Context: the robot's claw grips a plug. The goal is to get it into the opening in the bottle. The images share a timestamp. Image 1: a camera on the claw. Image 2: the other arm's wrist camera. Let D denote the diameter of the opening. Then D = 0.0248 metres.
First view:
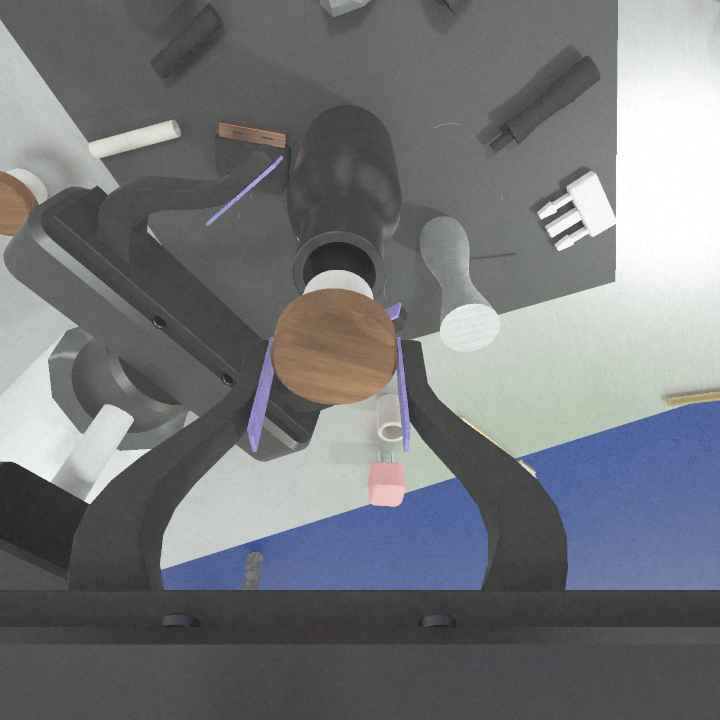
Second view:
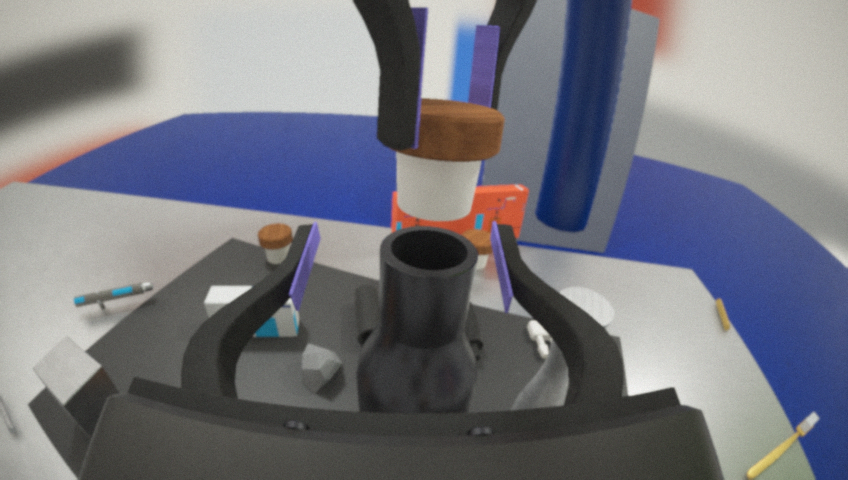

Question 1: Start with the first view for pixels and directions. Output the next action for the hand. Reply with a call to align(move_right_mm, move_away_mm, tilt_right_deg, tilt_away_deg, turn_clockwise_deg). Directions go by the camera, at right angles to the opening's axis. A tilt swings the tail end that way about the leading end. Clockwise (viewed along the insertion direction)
align(-0.2, 0.0, 0, 0, 0)
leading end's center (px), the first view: (338, 300)
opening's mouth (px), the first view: (339, 275)
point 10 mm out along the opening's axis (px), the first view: (338, 291)
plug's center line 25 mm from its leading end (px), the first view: (334, 352)
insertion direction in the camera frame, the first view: [0.00, -0.65, 0.76]
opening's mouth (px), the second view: (429, 248)
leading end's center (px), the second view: (434, 204)
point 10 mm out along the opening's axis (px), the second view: (432, 220)
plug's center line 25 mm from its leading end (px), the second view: (442, 122)
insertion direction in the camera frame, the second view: [-0.08, 0.87, 0.49]
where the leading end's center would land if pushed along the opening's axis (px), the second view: (429, 248)
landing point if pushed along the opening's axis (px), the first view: (340, 275)
